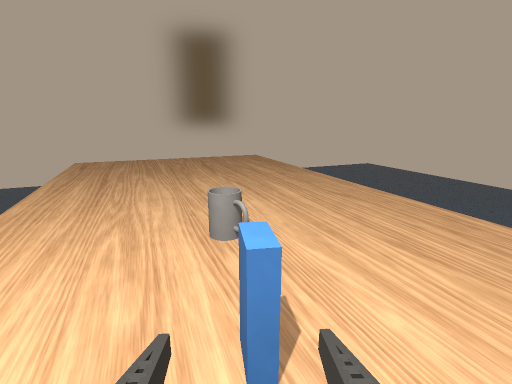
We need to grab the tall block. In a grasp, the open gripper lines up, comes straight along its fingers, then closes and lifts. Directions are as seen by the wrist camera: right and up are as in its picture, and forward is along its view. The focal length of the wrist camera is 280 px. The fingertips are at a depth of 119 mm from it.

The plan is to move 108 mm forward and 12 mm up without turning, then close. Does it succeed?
Yes
